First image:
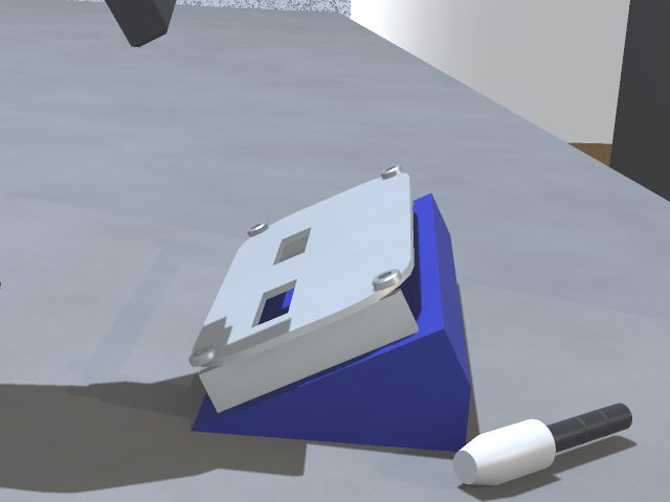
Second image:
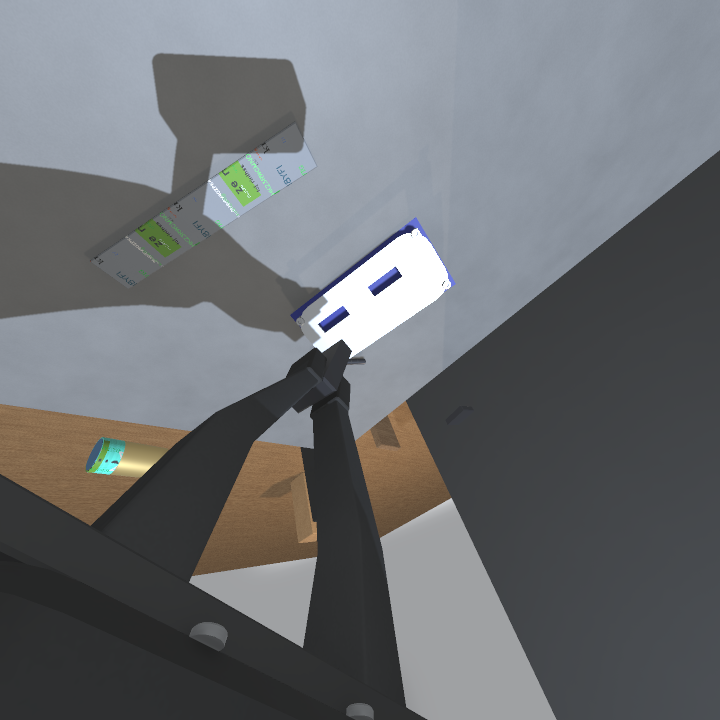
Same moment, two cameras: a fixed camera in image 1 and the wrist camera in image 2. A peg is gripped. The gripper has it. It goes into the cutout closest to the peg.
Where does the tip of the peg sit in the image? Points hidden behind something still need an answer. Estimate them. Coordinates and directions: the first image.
(157,27)
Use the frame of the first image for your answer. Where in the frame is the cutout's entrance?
(275,302)
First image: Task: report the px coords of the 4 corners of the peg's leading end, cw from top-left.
(148,21), (174,8), (166,33), (139,47)
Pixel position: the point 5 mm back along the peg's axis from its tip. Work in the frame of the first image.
(146,8)
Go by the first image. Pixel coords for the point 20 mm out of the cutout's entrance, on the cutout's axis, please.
(239,230)
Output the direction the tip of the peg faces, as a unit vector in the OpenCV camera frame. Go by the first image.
[0.44, 0.81, 0.39]
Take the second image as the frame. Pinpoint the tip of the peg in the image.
(330,355)
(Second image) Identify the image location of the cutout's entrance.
(333,319)
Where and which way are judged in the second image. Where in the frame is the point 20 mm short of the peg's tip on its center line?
(322,372)
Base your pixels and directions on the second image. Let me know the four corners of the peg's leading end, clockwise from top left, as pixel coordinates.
(312,360), (342,340), (349,349), (320,368)
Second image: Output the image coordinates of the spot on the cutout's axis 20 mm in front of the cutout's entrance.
(331,327)
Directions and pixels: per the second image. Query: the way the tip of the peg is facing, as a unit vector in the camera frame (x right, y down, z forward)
[0.15, -0.49, 0.86]
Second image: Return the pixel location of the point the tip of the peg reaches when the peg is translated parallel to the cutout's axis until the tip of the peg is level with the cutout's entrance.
(338,320)
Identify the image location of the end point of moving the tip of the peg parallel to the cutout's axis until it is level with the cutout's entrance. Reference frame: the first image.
(286,294)
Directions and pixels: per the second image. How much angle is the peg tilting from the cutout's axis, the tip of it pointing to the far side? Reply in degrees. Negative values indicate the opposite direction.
-7
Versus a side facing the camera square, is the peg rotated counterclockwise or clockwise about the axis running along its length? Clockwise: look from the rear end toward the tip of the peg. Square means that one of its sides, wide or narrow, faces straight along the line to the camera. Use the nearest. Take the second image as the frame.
clockwise
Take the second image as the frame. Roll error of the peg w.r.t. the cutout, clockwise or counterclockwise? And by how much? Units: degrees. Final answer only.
2° counterclockwise
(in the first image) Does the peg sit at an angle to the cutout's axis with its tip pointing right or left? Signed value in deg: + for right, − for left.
4
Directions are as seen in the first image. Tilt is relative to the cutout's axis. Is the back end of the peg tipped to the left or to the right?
left
